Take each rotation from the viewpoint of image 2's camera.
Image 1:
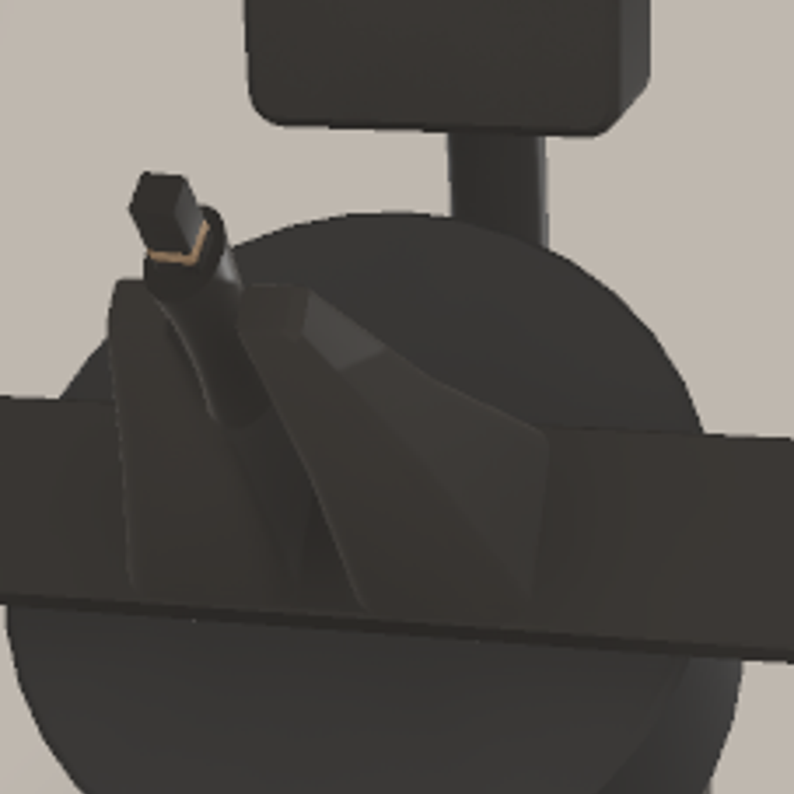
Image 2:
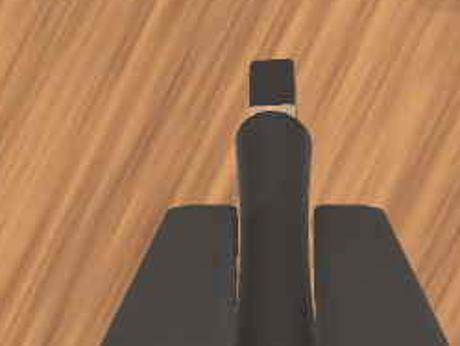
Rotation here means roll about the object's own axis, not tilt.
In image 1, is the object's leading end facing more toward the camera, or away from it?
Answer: toward
